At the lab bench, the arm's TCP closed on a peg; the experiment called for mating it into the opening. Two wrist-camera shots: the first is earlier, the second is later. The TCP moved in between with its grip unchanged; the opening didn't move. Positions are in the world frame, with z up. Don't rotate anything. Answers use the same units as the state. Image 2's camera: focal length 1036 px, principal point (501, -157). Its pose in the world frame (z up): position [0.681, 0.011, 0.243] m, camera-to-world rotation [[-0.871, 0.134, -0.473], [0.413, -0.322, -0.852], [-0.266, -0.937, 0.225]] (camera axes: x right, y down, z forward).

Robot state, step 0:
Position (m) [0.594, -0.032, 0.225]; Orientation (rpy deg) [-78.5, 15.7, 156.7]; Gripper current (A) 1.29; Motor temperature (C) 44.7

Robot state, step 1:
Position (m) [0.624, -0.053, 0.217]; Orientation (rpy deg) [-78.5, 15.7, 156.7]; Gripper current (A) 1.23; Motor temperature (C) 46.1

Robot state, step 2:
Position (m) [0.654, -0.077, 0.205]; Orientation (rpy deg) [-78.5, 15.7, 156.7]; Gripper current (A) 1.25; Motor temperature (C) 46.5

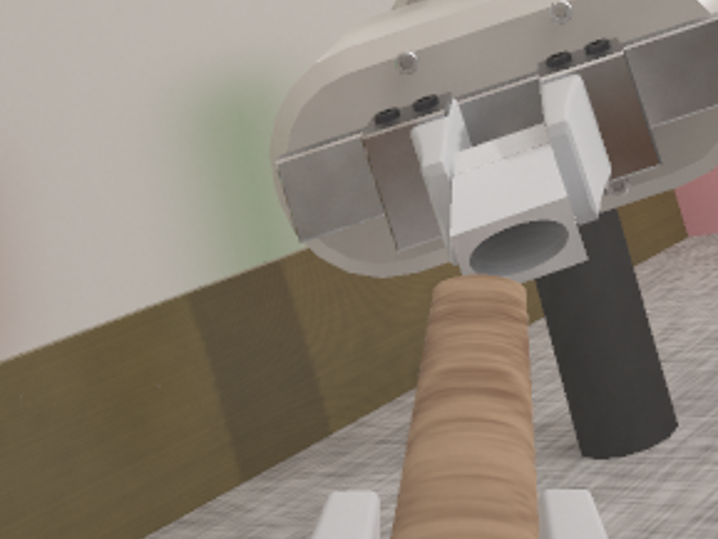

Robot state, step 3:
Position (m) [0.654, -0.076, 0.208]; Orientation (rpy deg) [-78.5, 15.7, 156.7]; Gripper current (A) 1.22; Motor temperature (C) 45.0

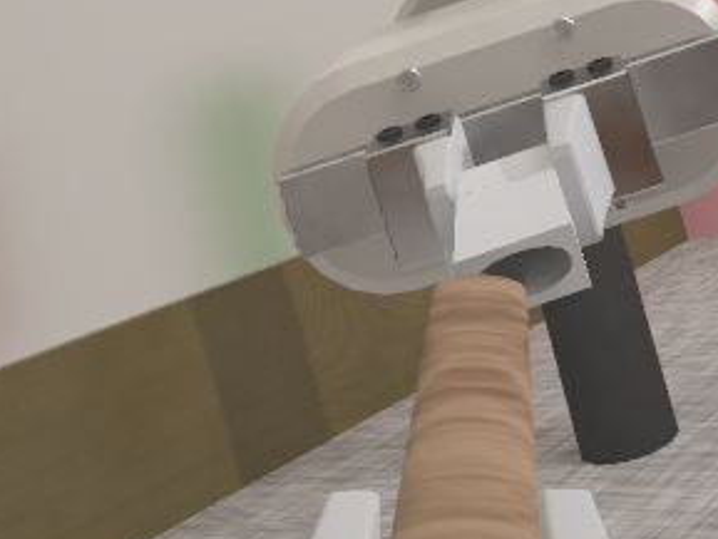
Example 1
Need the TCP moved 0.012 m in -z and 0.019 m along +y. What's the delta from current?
[0.000, 0.019, -0.012]
